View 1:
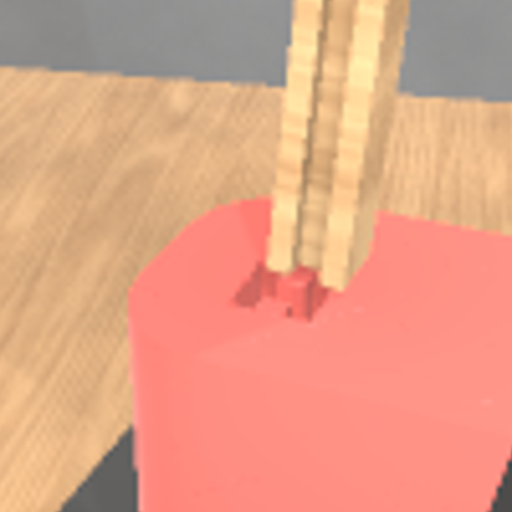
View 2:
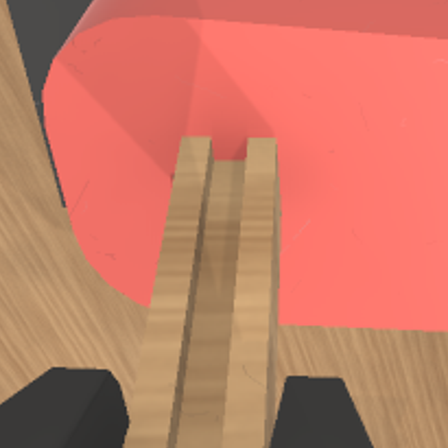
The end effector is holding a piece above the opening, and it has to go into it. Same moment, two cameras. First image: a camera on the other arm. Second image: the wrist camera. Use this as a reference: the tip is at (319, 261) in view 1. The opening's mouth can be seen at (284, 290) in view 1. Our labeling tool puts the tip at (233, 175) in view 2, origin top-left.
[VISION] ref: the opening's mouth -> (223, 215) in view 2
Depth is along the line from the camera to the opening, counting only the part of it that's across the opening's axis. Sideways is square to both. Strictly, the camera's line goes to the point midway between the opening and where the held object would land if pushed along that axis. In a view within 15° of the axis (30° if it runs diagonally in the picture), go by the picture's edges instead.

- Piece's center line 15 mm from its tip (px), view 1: (337, 122)
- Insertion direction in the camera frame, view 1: [0.00, 0.87, 0.50]
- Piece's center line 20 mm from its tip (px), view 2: (218, 328)
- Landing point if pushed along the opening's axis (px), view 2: (235, 170)
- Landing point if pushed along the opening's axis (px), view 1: (319, 268)
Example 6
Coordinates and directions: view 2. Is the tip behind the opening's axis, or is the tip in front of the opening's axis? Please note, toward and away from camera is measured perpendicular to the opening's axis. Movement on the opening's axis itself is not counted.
In front
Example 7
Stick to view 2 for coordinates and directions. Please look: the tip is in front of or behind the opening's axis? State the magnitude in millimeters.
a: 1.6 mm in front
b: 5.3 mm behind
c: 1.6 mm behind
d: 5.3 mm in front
d
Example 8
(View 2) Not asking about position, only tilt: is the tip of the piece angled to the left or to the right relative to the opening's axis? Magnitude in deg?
5° left
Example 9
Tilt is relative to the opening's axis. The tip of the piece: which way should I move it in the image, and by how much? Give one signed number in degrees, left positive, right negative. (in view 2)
-5°
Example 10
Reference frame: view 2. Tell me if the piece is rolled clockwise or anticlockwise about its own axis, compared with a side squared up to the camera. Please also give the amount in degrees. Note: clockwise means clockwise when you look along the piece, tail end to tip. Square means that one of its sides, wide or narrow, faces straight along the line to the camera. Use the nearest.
10° anticlockwise
